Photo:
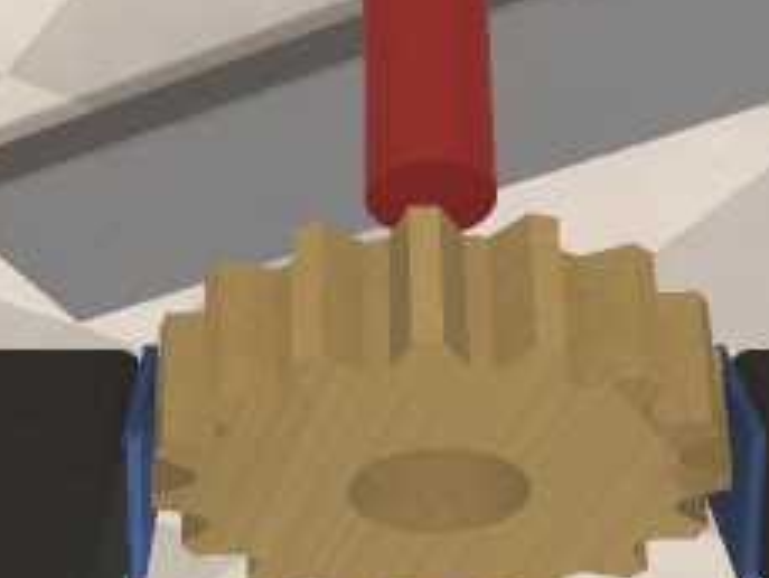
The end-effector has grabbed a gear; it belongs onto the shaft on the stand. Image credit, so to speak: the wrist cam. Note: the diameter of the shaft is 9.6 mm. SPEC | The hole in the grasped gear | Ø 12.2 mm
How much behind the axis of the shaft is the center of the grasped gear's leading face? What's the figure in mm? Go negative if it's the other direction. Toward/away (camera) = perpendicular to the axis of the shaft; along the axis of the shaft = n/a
-2
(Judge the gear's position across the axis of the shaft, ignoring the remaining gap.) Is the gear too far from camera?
No
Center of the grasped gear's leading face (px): (435,365)
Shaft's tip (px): (430,199)
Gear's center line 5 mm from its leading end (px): (437,429)
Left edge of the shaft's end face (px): (364,201)
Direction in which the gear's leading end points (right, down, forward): [0.00, -0.85, 0.52]
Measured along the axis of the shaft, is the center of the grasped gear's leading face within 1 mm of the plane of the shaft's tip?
No
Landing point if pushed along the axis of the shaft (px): (430,184)
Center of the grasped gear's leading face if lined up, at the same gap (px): (435,379)
